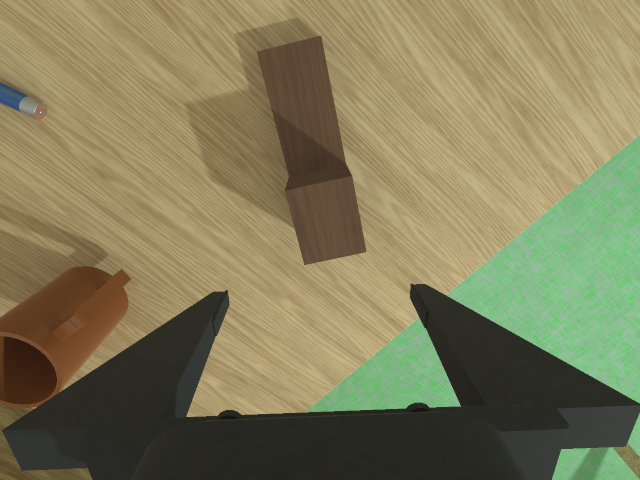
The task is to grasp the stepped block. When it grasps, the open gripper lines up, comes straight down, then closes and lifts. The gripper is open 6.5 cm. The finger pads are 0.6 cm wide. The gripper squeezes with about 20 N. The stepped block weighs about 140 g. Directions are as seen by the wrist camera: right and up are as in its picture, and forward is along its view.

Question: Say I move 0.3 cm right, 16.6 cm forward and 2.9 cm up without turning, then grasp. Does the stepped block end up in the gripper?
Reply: Yes

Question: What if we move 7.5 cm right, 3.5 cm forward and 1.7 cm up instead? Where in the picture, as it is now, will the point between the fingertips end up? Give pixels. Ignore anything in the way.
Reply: (483, 244)

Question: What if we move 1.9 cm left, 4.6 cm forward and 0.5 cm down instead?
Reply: (281, 290)

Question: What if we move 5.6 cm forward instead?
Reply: (320, 277)

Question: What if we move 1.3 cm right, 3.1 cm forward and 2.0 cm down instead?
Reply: (348, 328)
